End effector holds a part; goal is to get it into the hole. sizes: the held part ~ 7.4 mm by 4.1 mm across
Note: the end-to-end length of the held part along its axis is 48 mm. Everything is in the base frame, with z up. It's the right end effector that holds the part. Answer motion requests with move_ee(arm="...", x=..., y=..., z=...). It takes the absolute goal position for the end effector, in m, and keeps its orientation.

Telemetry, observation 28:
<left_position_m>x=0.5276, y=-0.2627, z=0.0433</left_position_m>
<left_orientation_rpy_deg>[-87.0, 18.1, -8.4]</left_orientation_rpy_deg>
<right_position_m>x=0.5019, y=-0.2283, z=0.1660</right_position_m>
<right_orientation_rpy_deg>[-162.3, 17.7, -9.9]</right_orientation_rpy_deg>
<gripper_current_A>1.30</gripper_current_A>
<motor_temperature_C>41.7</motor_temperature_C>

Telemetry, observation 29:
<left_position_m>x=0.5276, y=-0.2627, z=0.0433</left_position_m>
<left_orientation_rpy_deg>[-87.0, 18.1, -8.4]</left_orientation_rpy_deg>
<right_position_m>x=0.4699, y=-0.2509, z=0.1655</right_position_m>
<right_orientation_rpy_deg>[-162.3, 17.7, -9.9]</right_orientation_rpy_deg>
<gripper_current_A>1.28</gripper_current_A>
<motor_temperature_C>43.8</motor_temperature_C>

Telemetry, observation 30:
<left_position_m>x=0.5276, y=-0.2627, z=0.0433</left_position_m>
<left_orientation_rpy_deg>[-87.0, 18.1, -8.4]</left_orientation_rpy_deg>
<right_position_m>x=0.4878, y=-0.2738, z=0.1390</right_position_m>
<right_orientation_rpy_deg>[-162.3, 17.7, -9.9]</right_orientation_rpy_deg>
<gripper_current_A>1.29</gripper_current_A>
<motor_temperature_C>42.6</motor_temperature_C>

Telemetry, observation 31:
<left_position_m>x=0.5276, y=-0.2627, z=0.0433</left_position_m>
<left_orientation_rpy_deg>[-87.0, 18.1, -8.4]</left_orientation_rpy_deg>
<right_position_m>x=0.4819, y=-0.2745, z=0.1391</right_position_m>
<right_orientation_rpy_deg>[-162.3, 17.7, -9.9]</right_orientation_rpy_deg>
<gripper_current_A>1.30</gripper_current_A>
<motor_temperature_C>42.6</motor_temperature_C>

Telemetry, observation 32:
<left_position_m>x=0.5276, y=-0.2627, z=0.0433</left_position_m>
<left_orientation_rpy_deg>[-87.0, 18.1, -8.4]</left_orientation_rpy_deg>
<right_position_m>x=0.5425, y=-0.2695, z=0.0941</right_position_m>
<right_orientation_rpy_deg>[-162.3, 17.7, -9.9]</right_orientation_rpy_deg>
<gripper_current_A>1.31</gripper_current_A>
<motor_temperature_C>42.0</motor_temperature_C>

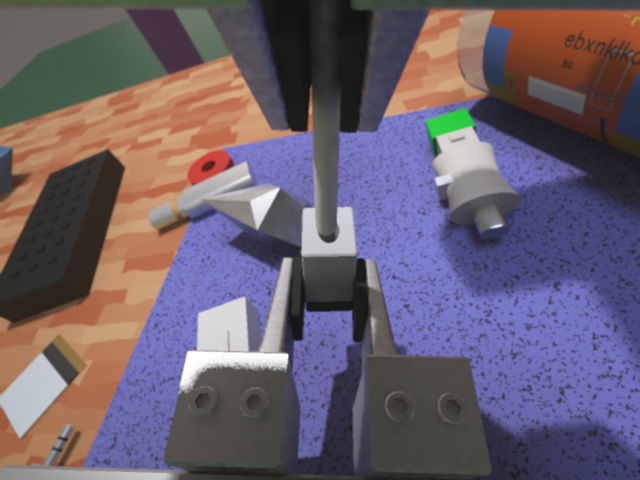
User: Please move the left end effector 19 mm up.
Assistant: move_ee(arm="left", x=0.5276, y=-0.2627, z=0.0623)
